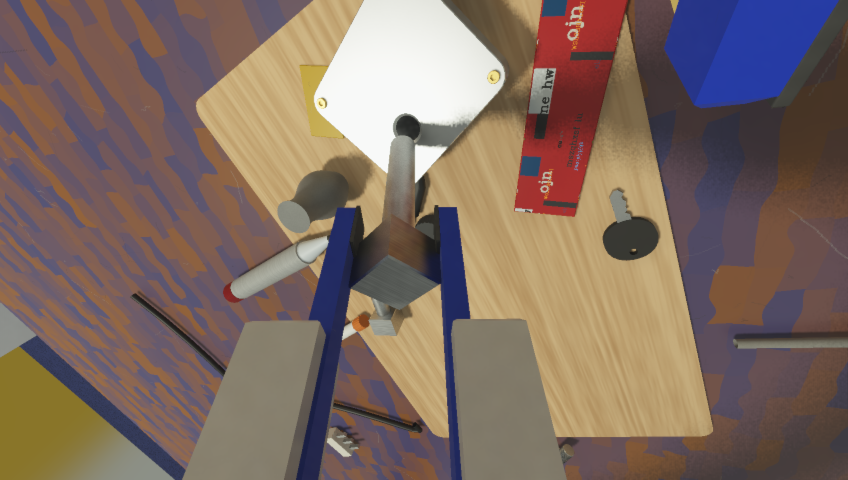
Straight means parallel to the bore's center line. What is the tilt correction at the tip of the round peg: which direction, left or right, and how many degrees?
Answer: Right, 15°

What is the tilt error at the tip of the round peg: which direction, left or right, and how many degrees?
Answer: Left, 15°

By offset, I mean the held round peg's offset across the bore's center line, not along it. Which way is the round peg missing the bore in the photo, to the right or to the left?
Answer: It's missing it to the right.

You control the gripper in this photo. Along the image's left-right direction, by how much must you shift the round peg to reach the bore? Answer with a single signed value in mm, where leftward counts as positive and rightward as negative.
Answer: +1 mm

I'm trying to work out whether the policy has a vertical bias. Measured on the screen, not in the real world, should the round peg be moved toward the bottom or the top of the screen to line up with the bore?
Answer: Top

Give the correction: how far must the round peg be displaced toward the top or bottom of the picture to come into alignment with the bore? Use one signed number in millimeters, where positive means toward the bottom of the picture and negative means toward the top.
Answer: -5 mm

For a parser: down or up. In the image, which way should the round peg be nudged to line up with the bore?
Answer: up

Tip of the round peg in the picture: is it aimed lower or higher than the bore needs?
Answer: higher

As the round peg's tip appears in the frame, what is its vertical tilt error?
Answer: Tip tilted up

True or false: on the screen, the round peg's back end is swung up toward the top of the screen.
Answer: False
